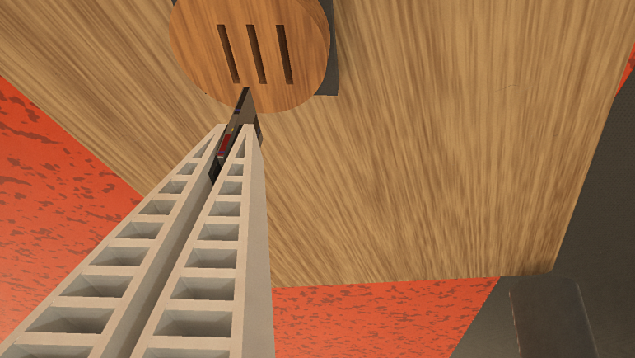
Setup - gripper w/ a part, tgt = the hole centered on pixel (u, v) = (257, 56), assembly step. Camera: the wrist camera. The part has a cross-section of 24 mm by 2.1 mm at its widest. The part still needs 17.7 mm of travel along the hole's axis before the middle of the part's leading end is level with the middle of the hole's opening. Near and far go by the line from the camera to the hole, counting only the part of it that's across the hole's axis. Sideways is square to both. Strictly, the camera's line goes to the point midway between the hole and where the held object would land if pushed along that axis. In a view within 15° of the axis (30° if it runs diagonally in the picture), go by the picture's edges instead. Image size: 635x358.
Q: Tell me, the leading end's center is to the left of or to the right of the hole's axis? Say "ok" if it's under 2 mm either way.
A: Right

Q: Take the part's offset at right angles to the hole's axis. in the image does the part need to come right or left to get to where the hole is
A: left

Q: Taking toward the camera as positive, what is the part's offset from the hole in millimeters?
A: -10.9 mm

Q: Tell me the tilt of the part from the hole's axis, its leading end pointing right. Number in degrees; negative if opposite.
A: 0.2
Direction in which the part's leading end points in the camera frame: [0.04, -0.72, 0.69]
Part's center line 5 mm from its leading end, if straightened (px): (250, 123)
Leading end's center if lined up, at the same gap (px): (245, 85)
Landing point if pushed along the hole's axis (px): (264, 83)
